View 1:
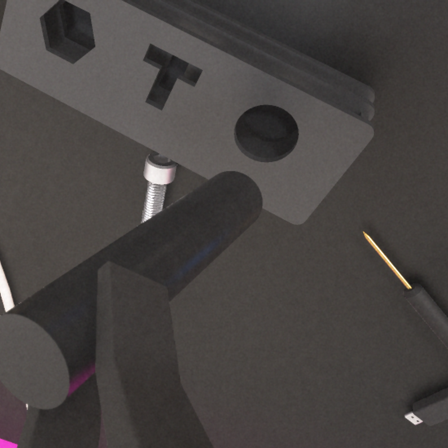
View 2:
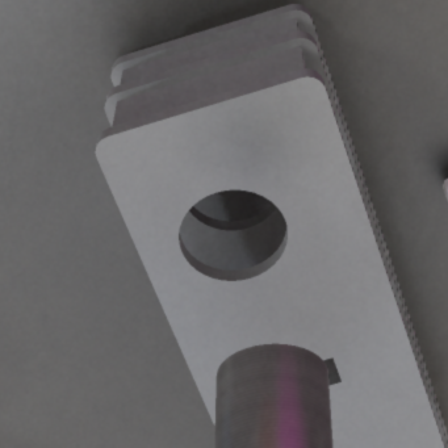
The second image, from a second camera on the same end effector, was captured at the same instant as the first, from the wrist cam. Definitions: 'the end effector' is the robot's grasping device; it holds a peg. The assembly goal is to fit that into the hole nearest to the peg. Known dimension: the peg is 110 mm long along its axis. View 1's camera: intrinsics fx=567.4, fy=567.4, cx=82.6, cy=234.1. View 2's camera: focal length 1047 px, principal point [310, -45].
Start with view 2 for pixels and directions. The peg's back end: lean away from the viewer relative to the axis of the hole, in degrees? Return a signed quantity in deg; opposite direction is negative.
16

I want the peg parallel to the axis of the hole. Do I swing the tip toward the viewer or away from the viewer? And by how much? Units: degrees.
16° away

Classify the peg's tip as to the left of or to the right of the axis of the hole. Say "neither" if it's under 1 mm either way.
right

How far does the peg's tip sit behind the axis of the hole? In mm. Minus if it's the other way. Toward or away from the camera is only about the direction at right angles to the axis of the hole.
0

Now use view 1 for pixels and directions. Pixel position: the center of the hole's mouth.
[265, 134]

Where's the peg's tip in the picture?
[232, 200]

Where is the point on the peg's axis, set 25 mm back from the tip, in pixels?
[202, 223]

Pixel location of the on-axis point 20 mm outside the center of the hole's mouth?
[257, 157]

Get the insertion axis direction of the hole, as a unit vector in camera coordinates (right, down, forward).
[0.39, -0.55, 0.74]

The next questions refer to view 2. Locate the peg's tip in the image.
[272, 375]

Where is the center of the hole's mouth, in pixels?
[233, 236]

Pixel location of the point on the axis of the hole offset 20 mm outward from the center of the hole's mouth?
[234, 295]

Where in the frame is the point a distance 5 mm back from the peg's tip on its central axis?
[273, 401]

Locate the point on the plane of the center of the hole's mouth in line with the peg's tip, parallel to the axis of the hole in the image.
[263, 233]

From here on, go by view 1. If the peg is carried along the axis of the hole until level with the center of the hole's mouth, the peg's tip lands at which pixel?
[253, 145]
